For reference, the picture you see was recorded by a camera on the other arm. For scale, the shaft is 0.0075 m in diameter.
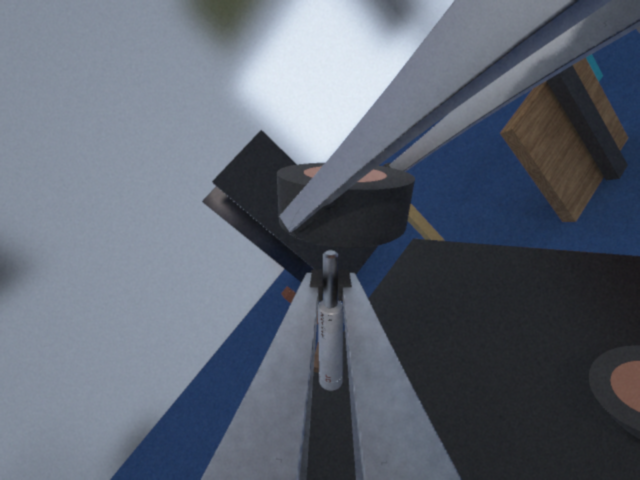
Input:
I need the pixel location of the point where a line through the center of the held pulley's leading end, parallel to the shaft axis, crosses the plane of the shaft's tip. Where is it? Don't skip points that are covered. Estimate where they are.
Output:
x=341, y=255
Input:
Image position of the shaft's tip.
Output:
x=330, y=252
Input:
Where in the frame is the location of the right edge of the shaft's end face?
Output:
x=335, y=252
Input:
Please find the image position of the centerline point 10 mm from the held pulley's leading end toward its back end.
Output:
x=343, y=199
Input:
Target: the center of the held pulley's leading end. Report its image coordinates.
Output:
x=341, y=220
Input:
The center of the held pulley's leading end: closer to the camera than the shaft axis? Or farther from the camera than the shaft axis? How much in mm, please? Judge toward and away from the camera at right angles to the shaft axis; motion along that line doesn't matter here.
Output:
2.7 mm closer
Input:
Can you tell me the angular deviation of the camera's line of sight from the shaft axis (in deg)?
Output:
65
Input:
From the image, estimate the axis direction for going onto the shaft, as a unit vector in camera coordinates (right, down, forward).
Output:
[0.02, 0.92, 0.38]
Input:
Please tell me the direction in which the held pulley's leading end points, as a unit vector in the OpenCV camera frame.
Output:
[-0.03, 0.91, 0.42]
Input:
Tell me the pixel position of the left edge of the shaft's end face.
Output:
x=325, y=252
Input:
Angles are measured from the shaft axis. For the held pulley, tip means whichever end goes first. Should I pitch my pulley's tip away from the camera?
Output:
No.
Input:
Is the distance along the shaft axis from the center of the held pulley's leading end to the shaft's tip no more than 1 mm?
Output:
No
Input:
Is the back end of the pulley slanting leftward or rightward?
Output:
It slants rightward.
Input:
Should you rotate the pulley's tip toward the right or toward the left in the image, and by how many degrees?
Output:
Toward the right, 3°
